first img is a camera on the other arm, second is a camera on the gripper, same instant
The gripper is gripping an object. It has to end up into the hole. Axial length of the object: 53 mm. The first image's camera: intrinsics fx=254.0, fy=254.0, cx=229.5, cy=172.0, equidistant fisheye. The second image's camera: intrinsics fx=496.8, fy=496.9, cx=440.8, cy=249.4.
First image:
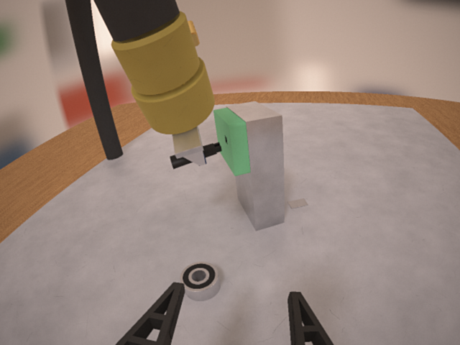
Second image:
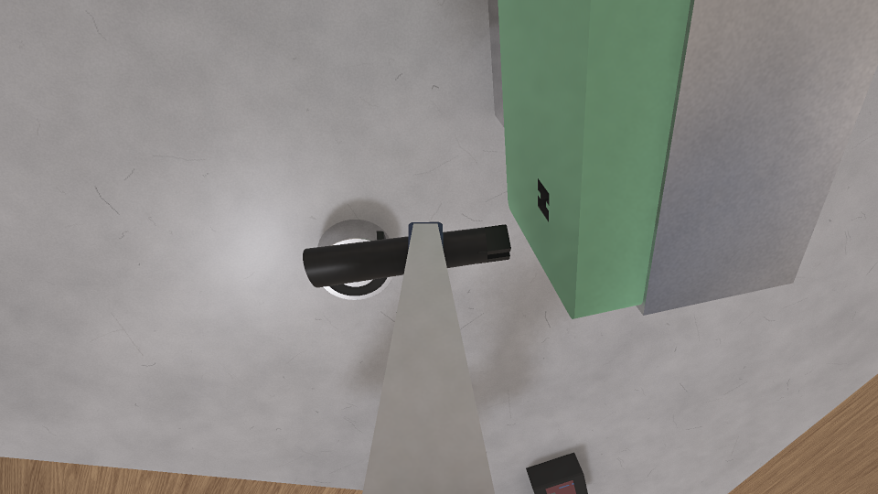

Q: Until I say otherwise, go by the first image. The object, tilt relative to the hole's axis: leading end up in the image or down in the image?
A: Up
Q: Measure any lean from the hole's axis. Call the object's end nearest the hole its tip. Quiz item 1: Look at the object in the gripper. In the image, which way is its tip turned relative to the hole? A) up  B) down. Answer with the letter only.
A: A
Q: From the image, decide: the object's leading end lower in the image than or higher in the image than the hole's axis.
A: Lower
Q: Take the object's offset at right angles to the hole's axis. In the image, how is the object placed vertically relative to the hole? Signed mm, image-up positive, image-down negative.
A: -5.7 mm
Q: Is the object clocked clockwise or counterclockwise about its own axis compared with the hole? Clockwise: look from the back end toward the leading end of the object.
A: Clockwise
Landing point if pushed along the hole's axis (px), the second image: (541, 235)
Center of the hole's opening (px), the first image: (226, 139)
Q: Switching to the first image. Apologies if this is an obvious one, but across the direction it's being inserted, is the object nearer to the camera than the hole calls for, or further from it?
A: nearer
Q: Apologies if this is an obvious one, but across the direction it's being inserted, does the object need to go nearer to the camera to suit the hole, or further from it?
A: further
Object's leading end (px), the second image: (508, 242)
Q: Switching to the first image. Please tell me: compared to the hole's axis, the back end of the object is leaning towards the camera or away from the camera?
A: Away
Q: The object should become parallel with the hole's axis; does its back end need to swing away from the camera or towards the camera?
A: Towards
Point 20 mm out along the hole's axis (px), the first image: (207, 143)
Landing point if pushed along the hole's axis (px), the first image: (229, 144)
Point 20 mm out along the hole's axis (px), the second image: (465, 215)
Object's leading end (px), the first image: (220, 146)
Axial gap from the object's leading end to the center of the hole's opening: 9.1 mm
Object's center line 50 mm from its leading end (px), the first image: (174, 161)
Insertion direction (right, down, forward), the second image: [0.98, -0.20, 0.07]
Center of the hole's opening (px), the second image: (543, 200)
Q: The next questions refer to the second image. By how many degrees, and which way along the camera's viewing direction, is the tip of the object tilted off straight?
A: 5° toward the camera
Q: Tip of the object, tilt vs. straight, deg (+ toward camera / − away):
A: 5°
